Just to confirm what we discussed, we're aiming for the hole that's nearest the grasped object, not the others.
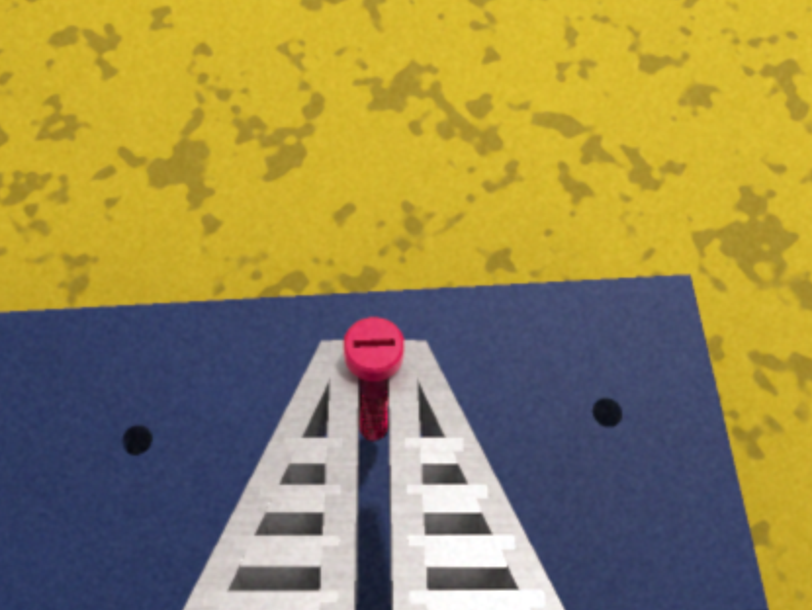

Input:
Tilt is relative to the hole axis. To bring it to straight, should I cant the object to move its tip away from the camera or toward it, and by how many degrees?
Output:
Tip away from the camera, 8°
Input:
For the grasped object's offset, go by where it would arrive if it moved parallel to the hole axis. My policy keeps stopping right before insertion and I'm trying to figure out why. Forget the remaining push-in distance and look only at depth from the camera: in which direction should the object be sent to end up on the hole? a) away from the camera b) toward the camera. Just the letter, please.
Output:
a
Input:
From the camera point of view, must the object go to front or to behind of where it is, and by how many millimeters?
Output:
To behind, 1.2 mm
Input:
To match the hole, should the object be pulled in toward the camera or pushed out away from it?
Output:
Pushed out
